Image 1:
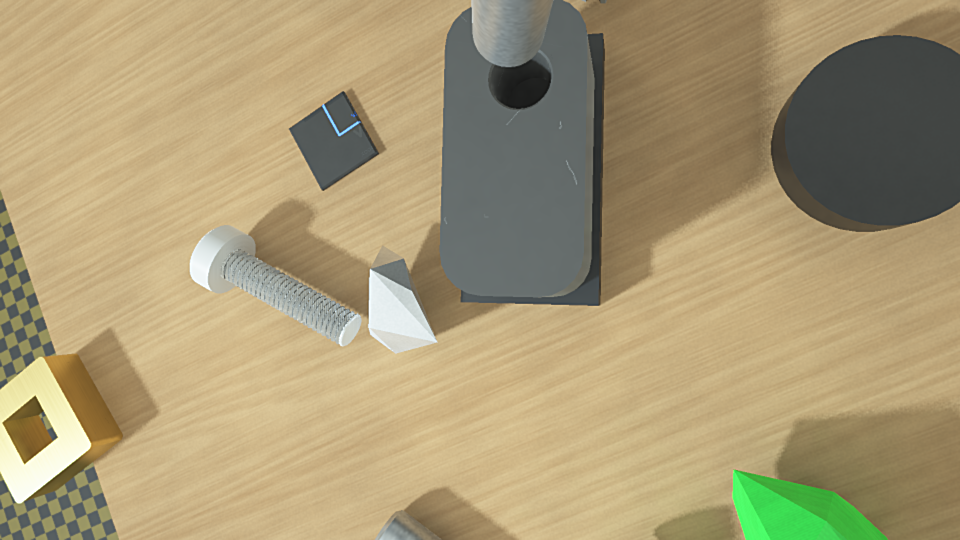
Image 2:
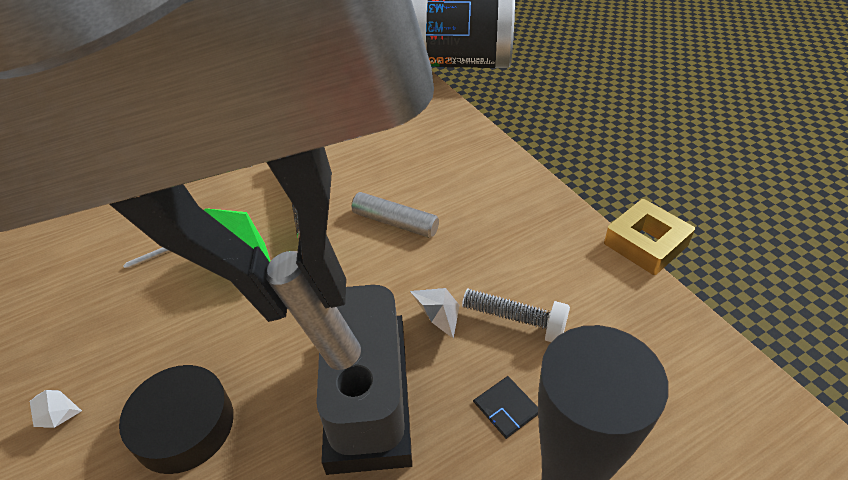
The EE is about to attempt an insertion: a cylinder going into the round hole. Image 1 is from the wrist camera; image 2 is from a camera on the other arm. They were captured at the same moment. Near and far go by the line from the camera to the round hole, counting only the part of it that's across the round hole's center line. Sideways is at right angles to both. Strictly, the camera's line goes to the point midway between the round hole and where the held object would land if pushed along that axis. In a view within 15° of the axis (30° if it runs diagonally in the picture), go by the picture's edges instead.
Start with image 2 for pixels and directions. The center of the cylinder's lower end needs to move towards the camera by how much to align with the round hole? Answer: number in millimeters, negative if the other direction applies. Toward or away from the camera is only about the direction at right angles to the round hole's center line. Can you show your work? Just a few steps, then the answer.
Image 2: tip at (344, 355), round hole at (354, 380)
Image 1: tip at (508, 33), round hole at (520, 77)
Let g be the gap along the axis, d the offset away from image 2's camera, and s the offset to the right in image 2
s ≈ -1.6 mm
In image 2 it looks 11.3 mm out along the axis: 0.53 g + 0.85 d = 11.3
In image 1 it looks 9.5 mm out along the axis: 0.36 g - 0.9 d + 0.25 s = 9.5
Solving: g = 23.7 mm, d = -1.5 mm
So: -1.5
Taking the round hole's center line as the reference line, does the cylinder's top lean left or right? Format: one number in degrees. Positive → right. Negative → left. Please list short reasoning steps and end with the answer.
Tip at (344, 355)
50 mm back along its center line: (296, 283)
If it were straight, that would be at (326, 280)
The difference has a component of 30.3 px left
At about 2.75 px/mm, that's 30.3 / 2.75 = 11.0 mm
Its top leans asin(11.0 / 50) = 13° that way, so its tip points right
So: -13
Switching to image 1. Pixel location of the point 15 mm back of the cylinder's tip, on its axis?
(511, 4)
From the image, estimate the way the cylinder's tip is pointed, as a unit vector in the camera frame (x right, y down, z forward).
[0.00, 0.02, 1.00]
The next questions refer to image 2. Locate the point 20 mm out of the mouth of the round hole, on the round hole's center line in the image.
(348, 356)
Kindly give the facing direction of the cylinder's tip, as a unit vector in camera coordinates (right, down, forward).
[0.27, 0.67, 0.70]
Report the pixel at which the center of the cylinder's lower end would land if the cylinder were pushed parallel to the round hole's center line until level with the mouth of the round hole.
(351, 384)
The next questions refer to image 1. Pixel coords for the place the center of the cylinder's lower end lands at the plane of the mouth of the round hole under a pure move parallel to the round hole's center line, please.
(525, 70)
